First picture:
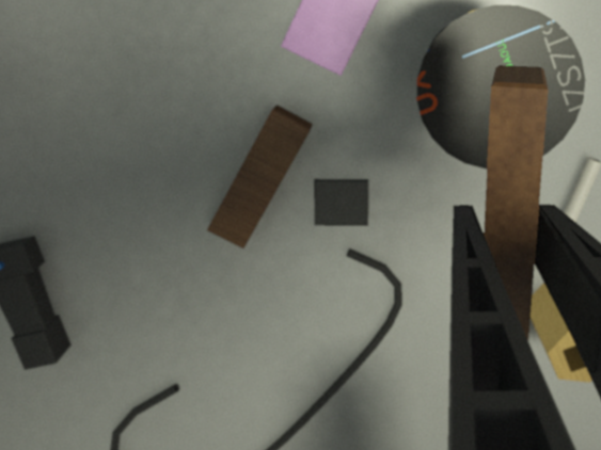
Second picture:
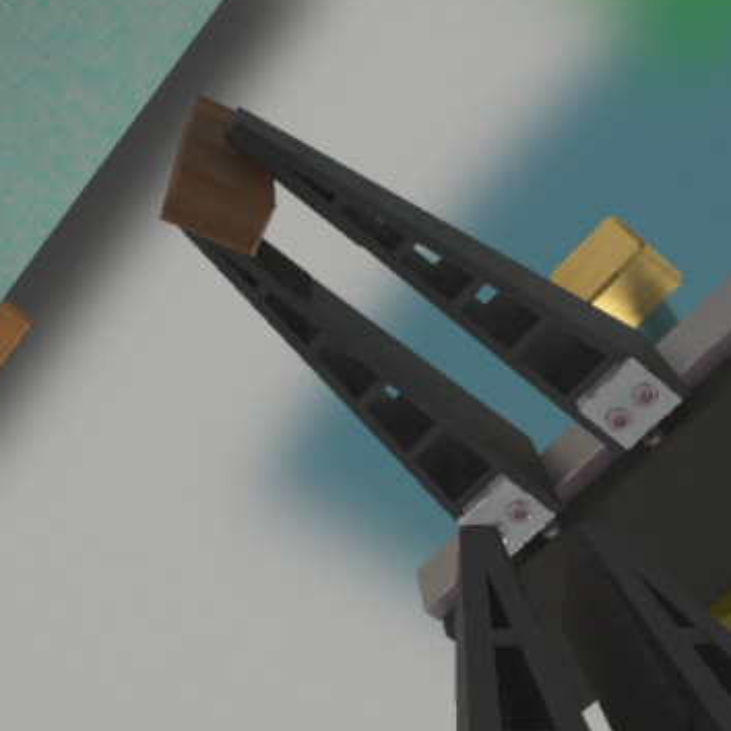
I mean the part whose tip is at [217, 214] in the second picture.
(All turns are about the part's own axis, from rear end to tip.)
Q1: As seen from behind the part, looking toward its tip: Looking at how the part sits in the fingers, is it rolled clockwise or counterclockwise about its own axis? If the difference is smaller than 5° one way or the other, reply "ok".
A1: Clockwise
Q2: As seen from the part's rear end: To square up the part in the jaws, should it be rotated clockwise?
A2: No
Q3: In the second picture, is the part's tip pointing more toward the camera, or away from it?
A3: Toward
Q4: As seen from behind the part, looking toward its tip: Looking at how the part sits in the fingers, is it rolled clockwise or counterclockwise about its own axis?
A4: Clockwise
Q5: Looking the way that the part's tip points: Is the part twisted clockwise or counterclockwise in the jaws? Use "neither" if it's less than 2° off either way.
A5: Clockwise
